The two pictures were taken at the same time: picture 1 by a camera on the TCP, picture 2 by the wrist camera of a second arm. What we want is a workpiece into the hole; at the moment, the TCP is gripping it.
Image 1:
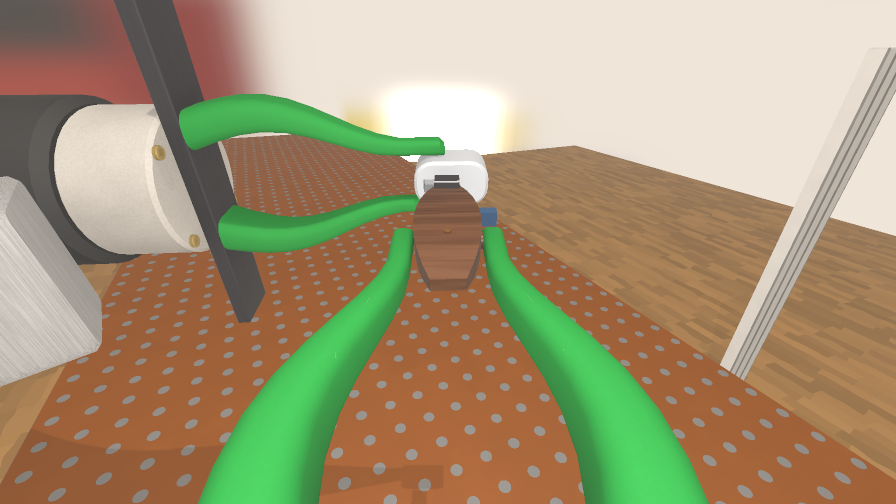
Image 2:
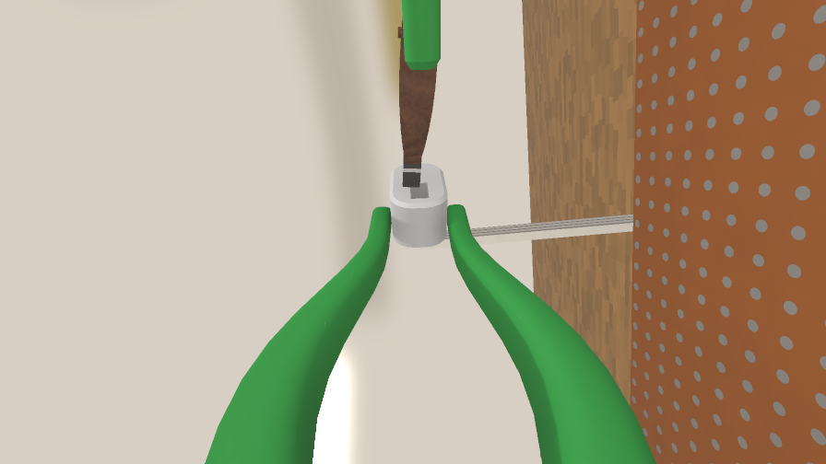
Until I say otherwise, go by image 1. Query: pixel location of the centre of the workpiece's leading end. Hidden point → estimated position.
(446, 181)
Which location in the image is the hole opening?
(435, 185)
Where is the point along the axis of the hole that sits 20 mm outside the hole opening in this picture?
(434, 208)
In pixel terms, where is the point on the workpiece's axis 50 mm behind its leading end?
(447, 261)
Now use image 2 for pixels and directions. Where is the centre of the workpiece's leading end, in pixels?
(410, 180)
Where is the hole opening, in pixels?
(419, 190)
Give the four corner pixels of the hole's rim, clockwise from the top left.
(410, 183), (427, 182), (429, 198), (410, 198)
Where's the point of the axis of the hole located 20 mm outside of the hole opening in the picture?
(417, 127)
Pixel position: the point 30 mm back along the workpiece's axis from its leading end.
(415, 80)
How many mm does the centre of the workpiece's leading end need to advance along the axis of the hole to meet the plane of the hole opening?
1.3 mm
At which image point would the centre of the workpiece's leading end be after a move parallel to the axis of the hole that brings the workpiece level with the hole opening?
(411, 184)
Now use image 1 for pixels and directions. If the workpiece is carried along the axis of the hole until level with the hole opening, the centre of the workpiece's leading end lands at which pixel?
(446, 179)
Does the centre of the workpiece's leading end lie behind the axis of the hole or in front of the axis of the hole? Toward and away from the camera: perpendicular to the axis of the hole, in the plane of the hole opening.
In front
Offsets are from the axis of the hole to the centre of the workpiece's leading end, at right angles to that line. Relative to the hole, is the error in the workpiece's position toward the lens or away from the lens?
Toward the lens
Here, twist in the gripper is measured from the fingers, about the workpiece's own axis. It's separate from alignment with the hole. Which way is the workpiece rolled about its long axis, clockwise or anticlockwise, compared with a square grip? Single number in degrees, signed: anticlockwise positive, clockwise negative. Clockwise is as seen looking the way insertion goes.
0.0
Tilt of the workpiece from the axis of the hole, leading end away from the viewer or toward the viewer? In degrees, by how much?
Toward, 4.6°
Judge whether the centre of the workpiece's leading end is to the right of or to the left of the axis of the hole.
Right
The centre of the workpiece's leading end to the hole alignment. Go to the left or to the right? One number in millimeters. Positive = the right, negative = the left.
-4.3
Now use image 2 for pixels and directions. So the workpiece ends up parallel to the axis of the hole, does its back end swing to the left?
Yes
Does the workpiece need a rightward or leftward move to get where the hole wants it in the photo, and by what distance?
Rightward, 2.5 mm
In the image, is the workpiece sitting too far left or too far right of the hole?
Left
